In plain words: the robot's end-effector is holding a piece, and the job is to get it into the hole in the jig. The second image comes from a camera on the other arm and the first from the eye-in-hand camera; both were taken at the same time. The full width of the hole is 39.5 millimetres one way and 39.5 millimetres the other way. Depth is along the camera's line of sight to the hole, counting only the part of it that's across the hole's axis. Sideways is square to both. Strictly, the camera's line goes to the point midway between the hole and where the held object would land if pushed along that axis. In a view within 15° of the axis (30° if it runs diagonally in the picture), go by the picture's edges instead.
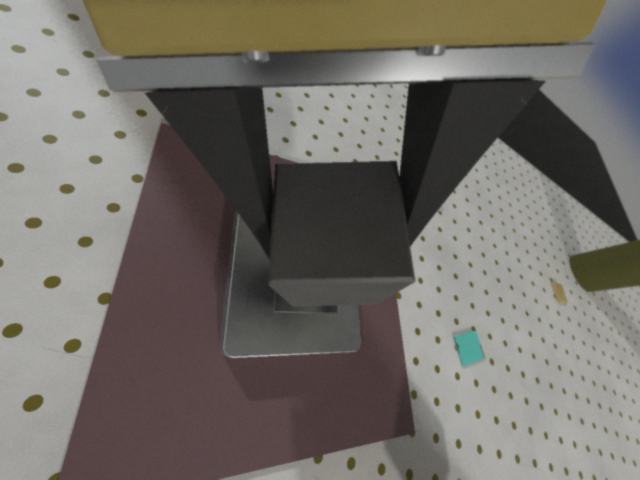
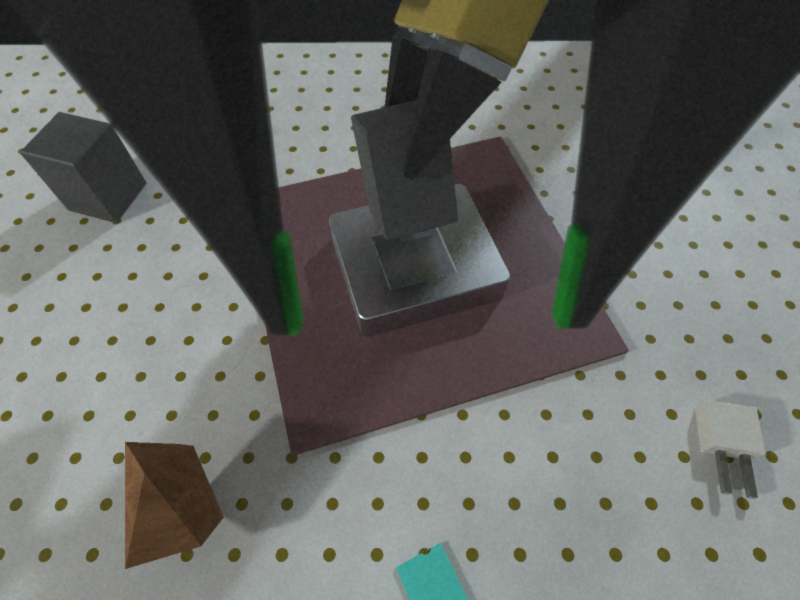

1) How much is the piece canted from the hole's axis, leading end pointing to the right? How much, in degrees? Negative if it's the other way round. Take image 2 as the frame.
9.9

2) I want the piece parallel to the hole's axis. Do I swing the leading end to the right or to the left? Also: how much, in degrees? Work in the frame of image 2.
left, 9.9°

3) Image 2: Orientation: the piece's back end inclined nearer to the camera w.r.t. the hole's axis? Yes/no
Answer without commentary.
no

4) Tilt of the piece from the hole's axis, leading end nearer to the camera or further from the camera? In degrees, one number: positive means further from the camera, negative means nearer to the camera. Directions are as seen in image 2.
-25.1
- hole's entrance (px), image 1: [308, 278]
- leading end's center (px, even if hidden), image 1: [332, 265]
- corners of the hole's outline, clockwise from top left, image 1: [278, 243], [335, 251], [338, 312], [275, 310]
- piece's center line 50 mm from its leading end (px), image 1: [337, 223]
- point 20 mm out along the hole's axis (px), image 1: [323, 269]
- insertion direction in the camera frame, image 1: [-0.43, 0.35, 0.83]
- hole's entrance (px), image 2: [412, 253]
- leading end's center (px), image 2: [412, 218]
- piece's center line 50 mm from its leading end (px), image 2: [398, 126]
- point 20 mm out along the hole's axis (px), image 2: [413, 232]
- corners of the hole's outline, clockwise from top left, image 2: [372, 235], [433, 220], [455, 271], [390, 288]
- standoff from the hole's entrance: 32.0 mm
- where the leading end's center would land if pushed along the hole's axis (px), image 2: [411, 252]
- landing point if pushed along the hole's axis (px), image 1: [307, 279]
